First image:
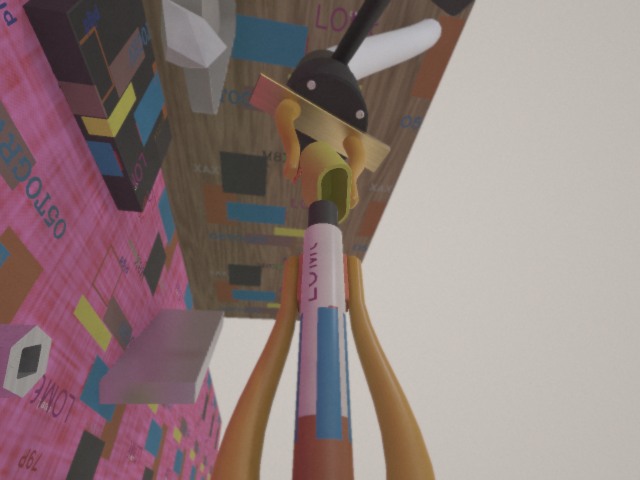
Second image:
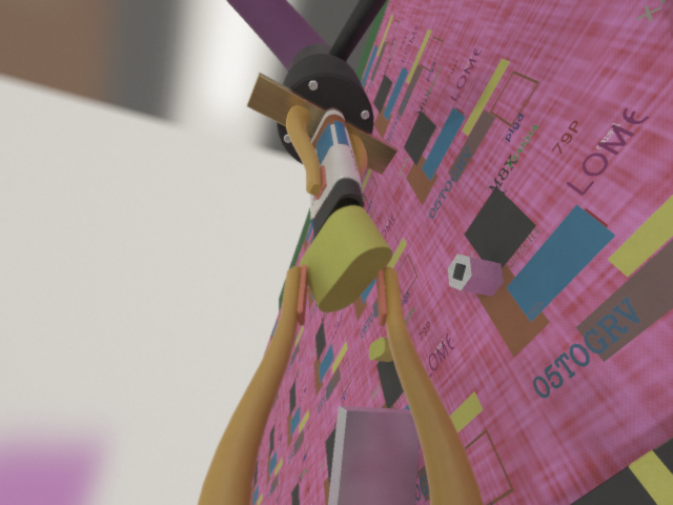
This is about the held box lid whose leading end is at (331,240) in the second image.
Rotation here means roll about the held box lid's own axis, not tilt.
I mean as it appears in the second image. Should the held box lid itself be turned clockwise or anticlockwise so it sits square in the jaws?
Anticlockwise
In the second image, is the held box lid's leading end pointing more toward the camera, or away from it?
Away
